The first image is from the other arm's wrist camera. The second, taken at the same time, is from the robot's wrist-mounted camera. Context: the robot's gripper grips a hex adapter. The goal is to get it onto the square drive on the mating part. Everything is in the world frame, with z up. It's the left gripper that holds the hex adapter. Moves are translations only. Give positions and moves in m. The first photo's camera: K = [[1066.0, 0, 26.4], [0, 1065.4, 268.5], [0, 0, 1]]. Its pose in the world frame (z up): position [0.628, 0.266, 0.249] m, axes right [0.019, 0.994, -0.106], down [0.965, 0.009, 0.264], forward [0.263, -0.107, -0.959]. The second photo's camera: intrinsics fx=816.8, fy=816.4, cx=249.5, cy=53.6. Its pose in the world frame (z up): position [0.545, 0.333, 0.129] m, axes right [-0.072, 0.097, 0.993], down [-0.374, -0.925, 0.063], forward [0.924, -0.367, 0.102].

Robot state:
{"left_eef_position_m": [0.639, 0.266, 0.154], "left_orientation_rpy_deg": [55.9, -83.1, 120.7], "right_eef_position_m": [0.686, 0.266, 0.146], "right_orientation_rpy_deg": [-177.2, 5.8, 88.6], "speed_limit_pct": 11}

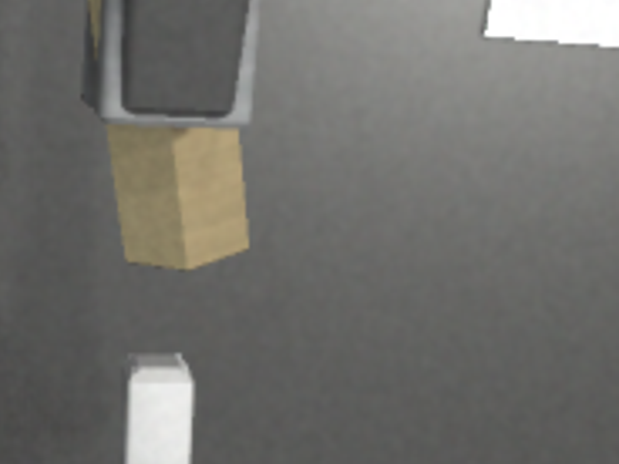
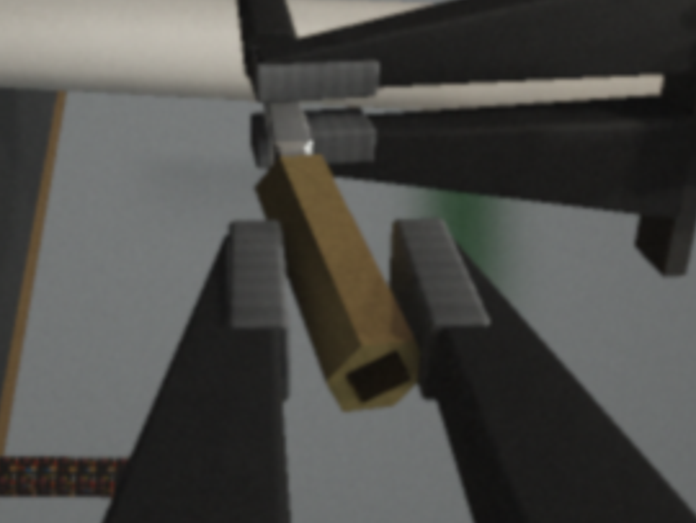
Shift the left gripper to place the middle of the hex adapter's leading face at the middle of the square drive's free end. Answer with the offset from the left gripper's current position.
[0.011, -0.003, 0.002]

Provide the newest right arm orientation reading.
[-177.2, 5.8, 88.6]
